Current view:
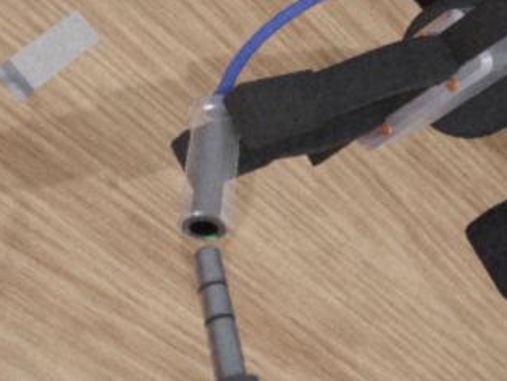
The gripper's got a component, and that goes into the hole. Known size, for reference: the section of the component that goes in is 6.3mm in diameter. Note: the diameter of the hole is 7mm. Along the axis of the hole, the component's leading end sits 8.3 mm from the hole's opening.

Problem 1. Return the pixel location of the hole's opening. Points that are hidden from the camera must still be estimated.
[203, 228]

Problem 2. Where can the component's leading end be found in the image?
[205, 251]

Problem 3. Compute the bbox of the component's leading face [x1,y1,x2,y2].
[195, 246, 215, 257]

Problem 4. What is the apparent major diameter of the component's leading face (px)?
20

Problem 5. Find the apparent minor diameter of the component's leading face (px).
11

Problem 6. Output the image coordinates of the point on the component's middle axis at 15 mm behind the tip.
[218, 314]

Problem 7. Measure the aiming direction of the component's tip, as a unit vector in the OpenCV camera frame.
[-0.28, -0.68, 0.68]

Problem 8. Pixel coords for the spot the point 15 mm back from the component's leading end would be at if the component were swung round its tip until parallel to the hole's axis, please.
[197, 317]

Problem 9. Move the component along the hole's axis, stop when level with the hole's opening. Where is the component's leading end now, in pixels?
[209, 219]

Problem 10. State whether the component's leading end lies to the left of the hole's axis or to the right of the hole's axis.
right

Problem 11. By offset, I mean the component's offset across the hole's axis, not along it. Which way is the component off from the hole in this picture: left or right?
right

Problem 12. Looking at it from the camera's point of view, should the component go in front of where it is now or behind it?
behind

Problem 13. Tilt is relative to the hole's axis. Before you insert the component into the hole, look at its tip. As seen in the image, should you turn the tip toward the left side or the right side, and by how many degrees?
The right side, 16 degrees

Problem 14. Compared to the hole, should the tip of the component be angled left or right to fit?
Right.
